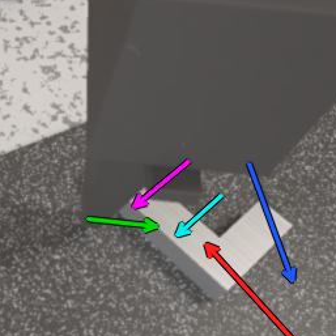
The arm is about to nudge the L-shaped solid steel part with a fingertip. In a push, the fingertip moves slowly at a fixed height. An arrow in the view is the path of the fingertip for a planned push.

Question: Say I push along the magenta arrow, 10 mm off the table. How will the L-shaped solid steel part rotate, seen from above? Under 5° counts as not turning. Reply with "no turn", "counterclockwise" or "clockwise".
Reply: counterclockwise
